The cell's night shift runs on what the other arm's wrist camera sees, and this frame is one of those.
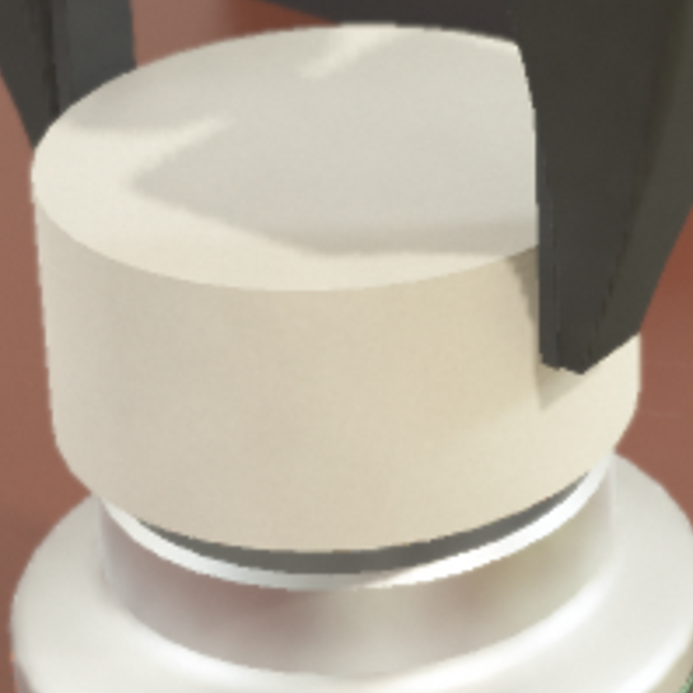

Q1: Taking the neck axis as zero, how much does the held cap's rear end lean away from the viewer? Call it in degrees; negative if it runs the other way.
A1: 0.0
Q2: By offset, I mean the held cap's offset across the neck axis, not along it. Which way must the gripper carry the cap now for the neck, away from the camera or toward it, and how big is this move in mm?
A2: Away from the camera, 1.8 mm.
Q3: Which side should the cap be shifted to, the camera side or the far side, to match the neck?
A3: The far side, 1.8 mm.
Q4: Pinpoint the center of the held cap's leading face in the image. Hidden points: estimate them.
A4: [349, 394]
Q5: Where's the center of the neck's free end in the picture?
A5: [356, 437]
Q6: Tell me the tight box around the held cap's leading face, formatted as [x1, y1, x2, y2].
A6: [56, 258, 637, 553]
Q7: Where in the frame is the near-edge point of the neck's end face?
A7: [362, 573]
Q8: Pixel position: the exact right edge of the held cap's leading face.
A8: [636, 374]
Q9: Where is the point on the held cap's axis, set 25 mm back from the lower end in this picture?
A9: [337, 153]
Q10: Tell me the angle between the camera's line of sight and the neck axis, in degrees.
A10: 59.3°
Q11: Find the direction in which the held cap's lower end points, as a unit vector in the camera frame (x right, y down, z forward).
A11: [-0.01, 0.93, 0.37]
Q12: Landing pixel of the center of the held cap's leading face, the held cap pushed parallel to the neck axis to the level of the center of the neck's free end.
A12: [351, 447]
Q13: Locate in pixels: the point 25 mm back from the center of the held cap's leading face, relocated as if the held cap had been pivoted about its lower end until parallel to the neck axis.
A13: [337, 153]
